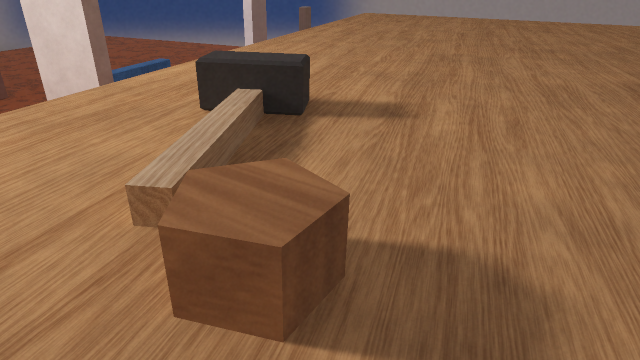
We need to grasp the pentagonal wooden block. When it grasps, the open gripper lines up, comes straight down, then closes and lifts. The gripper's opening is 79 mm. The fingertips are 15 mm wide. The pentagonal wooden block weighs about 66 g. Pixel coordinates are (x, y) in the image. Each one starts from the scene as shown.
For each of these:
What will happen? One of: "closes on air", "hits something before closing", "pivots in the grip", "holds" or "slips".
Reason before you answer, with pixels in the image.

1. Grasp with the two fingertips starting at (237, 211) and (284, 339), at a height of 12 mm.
Way in: clear.
The fingers overlap it by 27 mm from their tips.
Width at the pads: 62 mm
Once gripped, the pads press on it head-on.
Weight: about 66 g
Center of mass: (256, 238), 3 mm horizontally from the middle of where it's gripped
The pads can hold that.
Answer: holds

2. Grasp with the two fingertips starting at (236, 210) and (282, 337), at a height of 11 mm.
Way in: clear.
The fingers overlap it by 27 mm from their tips.
Width at the pads: 62 mm
Once gripped, the pads press on it head-on.
Weight: about 66 g
Center of mass: (256, 238), 3 mm horizontally from the middle of where it's gripped
The pads can hold that.
Answer: holds

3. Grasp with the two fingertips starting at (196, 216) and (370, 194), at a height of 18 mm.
Way in: a finger hits the pentagonal wooden block at (182, 181).
Answer: hits something before closing

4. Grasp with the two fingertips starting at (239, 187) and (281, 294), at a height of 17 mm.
Way in: a finger hits the pentagonal wooden block at (281, 249).
Answer: hits something before closing

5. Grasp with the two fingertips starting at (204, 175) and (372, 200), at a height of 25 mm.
Way in: clear.
The fingers overlap it by 13 mm from their tips.
They meet a corner or a slope.
That's too steep for friction to hold.
Answer: slips

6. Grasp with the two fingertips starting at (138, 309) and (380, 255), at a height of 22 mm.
Way in: clear.
The fingers overlap it by 17 mm from their tips.
They meet a corner or a slope.
That's too steep for friction to hold.
Answer: slips
